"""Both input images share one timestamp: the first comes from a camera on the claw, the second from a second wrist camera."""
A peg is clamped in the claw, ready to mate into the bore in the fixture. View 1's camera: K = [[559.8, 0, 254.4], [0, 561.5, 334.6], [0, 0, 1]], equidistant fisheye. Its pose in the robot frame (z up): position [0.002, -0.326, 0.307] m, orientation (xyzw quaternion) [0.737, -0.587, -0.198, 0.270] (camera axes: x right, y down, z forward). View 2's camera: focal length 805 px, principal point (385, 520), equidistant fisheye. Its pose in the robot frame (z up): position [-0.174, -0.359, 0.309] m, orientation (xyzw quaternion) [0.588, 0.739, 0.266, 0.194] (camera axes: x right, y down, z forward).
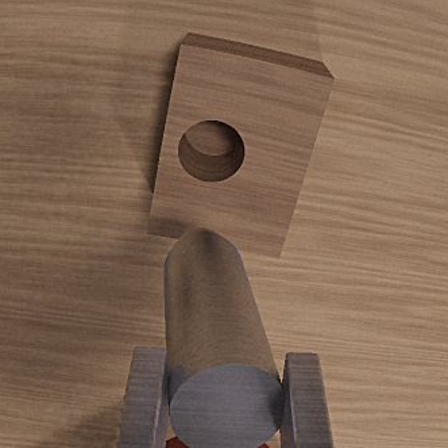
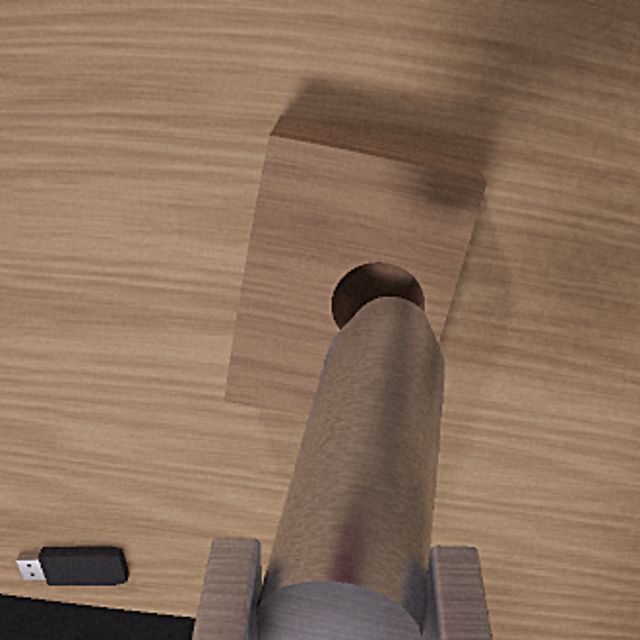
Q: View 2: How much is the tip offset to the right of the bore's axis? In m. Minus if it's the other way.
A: 0.0032
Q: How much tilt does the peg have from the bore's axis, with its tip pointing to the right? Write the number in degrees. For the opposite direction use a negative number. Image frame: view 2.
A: 7.7
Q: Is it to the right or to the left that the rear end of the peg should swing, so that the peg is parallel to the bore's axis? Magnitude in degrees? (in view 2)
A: Right, 7.7°
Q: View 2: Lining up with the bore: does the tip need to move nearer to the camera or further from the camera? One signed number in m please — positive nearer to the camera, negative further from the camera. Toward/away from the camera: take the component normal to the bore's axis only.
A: -0.0167
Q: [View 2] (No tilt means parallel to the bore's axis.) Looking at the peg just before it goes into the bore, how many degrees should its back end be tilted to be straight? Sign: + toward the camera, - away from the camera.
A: +6.4°
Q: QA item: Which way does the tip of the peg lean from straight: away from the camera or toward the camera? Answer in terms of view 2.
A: The tip leans 6.4° toward the camera.
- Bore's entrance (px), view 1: (211, 151)
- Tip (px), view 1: (200, 251)
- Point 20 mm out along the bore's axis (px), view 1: (209, 169)
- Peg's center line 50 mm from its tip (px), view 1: (212, 324)
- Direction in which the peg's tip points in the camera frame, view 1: [-0.15, -0.53, 0.84]
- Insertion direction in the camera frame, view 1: [-0.03, -0.63, 0.78]
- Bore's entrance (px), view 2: (378, 305)
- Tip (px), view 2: (392, 329)
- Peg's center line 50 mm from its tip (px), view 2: (366, 472)
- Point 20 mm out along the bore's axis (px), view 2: (379, 333)
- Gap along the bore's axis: 0.0542 m
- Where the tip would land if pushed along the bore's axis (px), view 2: (385, 253)
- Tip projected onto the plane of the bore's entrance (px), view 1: (207, 188)
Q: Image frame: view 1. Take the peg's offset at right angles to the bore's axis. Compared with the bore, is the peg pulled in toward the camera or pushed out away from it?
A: Pushed out
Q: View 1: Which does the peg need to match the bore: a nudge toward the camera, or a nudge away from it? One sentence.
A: It needs a nudge toward the camera.
